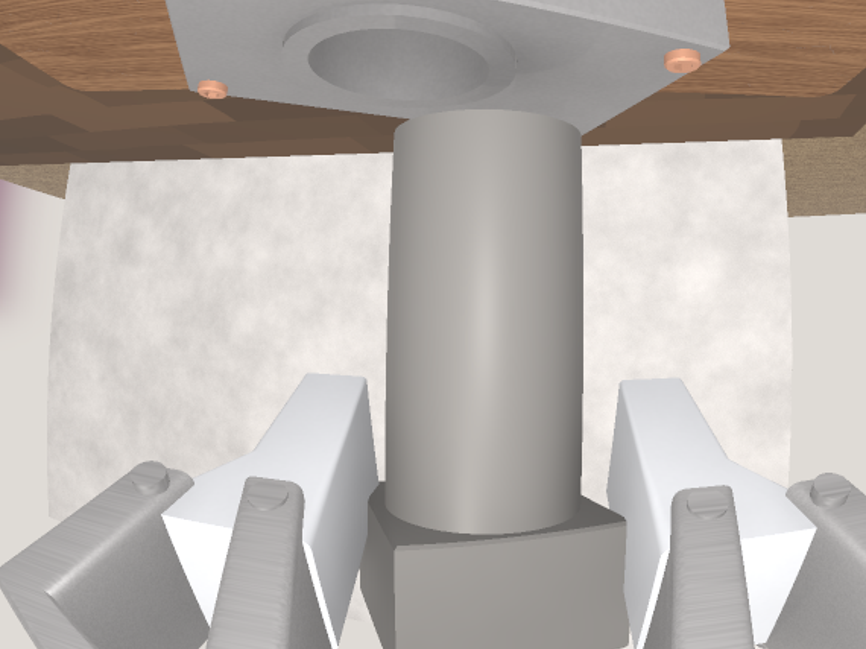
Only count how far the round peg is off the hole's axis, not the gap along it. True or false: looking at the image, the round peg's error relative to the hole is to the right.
True
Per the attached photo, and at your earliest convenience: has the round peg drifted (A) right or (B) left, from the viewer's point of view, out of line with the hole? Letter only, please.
A
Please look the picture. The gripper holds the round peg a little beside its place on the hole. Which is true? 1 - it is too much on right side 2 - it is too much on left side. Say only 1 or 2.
1
